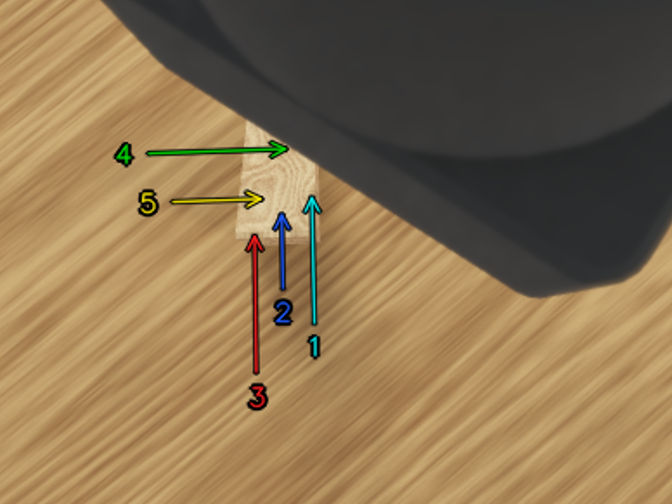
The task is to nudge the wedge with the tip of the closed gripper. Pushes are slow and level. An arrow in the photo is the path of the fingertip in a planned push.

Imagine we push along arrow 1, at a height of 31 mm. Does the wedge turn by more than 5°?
Yes.
